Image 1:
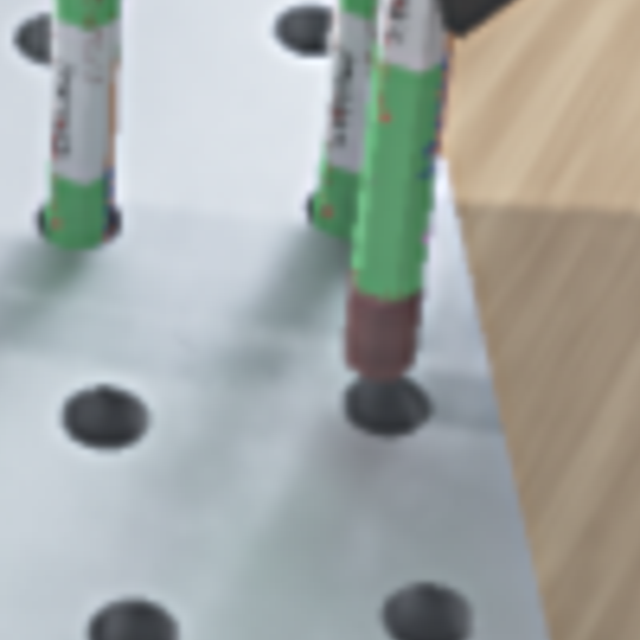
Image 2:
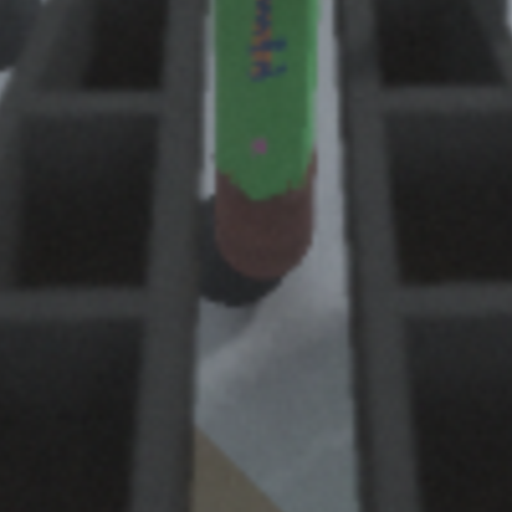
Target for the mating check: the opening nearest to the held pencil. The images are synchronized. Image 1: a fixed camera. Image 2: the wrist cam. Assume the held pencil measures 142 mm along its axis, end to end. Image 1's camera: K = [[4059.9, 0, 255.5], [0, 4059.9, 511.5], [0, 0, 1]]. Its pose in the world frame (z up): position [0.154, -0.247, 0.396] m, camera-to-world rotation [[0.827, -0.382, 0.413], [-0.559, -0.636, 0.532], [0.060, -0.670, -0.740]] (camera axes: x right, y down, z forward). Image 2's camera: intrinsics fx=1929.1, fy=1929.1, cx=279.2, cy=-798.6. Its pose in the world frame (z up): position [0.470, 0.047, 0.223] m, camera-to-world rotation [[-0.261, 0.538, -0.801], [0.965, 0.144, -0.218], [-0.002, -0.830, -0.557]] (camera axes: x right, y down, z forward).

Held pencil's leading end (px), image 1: (378, 360)
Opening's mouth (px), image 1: (386, 404)
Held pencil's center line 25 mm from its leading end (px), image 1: (395, 208)
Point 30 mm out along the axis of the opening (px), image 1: (407, 227)
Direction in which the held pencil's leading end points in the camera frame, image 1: [-0.06, 0.68, 0.73]
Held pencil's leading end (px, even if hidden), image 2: (264, 233)
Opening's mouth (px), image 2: (234, 246)
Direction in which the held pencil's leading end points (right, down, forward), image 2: [-0.01, 0.82, 0.57]
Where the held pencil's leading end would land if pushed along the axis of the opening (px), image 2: (264, 260)
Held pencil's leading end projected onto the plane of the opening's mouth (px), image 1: (375, 387)

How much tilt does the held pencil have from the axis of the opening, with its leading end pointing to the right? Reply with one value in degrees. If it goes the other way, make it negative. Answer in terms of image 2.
-0.7

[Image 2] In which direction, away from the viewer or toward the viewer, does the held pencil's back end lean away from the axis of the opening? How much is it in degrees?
Toward, 0.9°

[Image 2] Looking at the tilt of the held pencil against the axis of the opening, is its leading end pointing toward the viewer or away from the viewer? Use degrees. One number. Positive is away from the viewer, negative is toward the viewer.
0.9

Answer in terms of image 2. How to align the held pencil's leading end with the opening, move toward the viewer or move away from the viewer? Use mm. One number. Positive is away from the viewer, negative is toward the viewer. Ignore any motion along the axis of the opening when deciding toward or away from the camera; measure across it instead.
1

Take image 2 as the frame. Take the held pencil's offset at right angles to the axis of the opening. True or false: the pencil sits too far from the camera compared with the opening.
False
